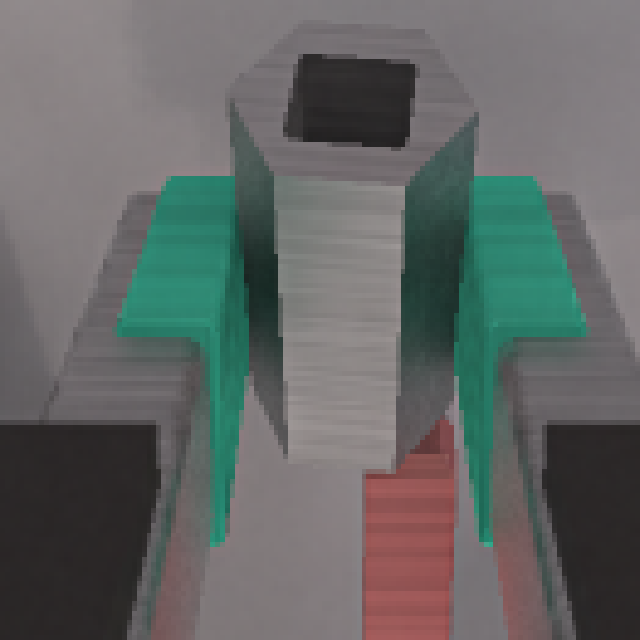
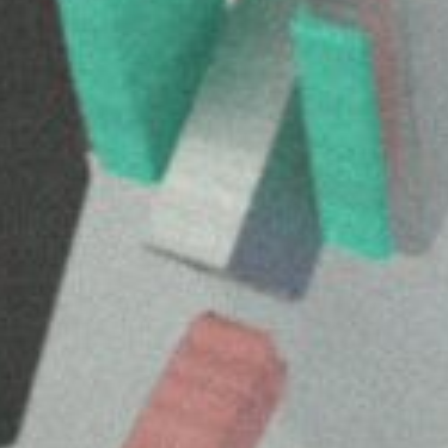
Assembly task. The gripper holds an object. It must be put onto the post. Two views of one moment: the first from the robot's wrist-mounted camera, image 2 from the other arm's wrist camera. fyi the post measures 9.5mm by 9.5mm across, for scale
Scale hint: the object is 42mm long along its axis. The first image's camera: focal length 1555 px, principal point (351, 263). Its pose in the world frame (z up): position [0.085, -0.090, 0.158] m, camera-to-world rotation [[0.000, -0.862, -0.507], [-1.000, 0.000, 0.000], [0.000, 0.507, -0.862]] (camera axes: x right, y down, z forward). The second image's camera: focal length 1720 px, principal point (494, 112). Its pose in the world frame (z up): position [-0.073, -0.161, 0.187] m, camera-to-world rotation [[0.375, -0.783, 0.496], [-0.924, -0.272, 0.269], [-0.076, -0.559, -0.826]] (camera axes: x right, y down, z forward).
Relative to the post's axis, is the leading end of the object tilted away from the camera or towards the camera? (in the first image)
away
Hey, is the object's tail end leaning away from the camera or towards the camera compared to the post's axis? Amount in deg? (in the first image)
20.1° towards
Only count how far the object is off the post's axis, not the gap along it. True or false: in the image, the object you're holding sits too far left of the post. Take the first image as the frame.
True
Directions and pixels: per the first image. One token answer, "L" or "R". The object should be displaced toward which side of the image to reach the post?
R
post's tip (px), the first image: (409, 435)
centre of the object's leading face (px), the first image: (351, 395)
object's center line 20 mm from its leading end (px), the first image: (351, 269)
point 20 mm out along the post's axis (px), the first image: (413, 268)
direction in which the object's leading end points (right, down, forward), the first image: [0.00, 0.64, 0.77]
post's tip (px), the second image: (248, 336)
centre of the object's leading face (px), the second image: (220, 275)
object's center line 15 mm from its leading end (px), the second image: (269, 143)
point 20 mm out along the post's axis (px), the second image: (329, 180)
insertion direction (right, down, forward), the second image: [-0.38, 0.78, -0.50]
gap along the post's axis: 5 mm
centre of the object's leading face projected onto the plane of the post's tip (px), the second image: (197, 317)
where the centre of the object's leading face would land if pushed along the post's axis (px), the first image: (351, 437)
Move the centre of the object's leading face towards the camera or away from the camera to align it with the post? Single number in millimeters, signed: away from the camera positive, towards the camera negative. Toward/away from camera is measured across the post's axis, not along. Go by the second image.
-2
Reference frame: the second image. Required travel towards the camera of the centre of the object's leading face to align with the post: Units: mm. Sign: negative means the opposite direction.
+2
